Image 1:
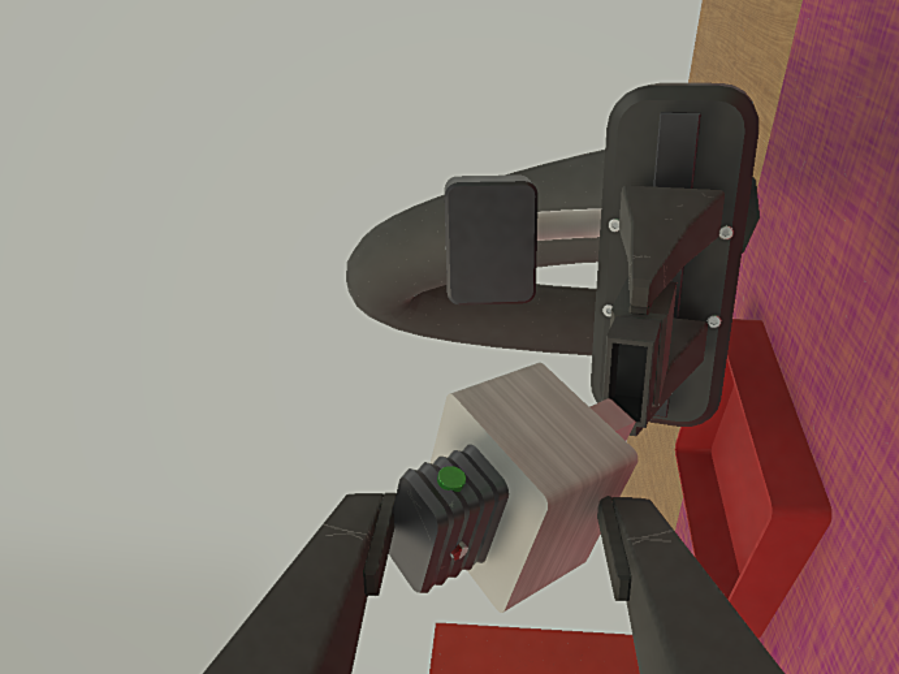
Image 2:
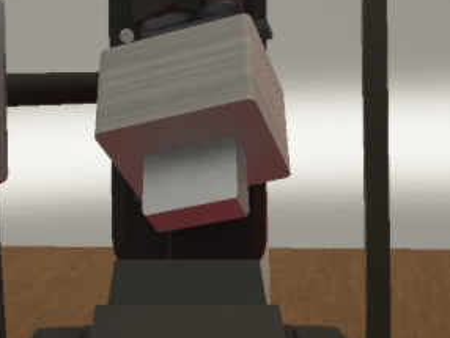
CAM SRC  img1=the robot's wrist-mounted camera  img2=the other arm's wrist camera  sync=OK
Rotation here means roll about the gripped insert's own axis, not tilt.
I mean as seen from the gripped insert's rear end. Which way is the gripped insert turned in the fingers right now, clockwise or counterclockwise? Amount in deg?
clockwise, 20 degrees
